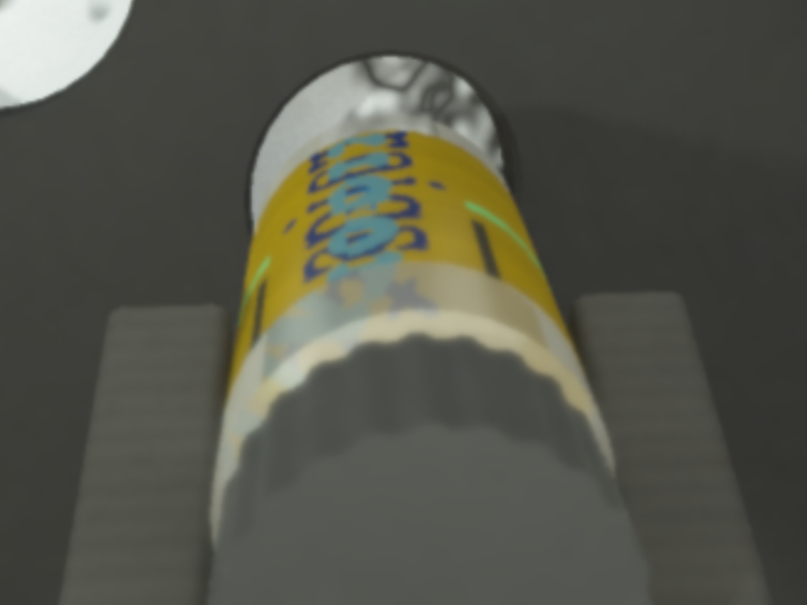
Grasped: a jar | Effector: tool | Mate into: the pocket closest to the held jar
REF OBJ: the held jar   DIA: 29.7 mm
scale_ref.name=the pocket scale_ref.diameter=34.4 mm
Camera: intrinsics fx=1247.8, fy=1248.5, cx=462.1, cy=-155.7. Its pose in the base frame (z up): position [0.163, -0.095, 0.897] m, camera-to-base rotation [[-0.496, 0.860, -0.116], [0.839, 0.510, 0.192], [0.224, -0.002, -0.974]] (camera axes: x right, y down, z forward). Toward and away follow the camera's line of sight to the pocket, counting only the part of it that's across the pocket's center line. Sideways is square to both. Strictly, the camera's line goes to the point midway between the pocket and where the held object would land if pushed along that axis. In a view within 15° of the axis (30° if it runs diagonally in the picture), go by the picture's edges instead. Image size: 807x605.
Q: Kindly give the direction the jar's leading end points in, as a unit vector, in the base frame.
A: [-0.13, 0.06, -0.99]
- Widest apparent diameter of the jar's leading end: 229 px
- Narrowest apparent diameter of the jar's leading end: 217 px

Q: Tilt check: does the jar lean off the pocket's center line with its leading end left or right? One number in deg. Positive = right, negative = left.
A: 8

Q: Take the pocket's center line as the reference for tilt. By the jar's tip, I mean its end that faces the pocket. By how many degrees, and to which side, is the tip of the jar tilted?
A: 8° to the right
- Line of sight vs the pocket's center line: 18 degrees
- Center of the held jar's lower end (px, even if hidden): [386, 237]
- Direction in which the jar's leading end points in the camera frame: [-0.10, -0.08, 0.99]

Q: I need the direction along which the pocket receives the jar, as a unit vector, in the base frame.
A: [0.00, 0.00, -1.00]
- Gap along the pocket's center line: 18.2 mm
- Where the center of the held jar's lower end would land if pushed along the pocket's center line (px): [363, 194]

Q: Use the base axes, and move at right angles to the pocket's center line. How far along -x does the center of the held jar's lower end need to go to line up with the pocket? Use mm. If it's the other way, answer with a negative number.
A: 1.7
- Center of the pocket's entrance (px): [387, 192]
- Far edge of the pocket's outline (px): [451, 303]
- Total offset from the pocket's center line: 3.1 mm
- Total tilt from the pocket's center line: 8 degrees
